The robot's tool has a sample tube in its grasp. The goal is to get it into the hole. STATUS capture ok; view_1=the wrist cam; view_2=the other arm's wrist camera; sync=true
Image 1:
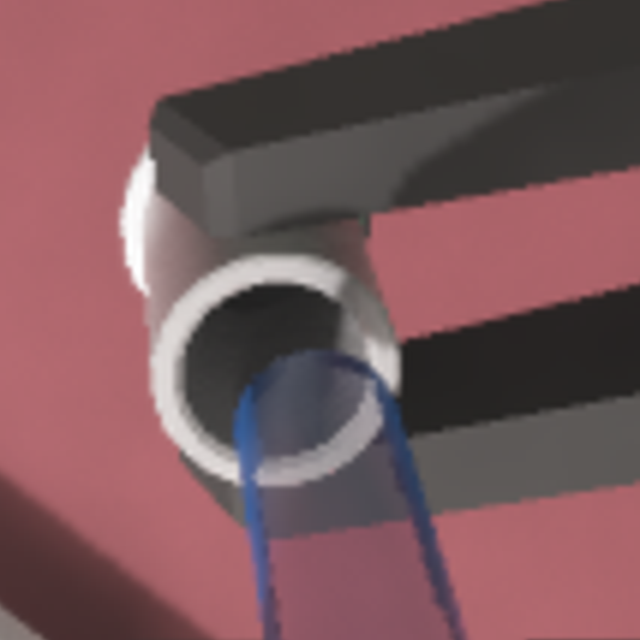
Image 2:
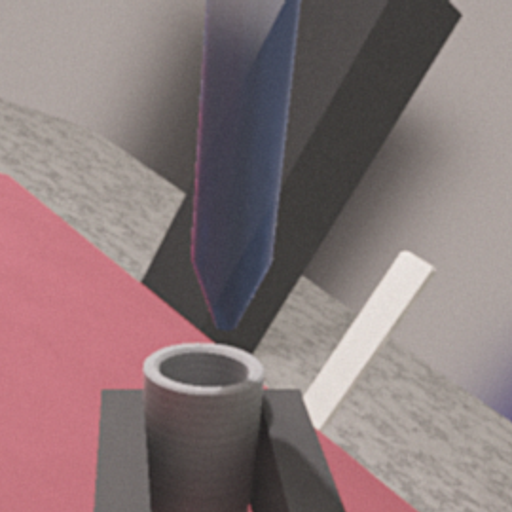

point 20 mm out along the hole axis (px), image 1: (297, 481)
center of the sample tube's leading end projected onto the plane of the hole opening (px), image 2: (221, 370)
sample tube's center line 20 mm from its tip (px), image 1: (329, 486)
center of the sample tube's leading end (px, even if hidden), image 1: (304, 374)
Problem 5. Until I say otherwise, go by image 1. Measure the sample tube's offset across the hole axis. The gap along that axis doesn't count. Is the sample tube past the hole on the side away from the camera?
No
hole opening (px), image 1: (276, 375)
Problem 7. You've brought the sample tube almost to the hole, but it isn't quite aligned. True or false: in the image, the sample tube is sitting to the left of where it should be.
False
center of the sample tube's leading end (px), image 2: (225, 327)
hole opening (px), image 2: (203, 365)
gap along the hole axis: 7 mm
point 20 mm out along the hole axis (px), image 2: (213, 233)
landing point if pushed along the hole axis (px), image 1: (297, 340)
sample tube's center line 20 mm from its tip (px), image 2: (237, 184)
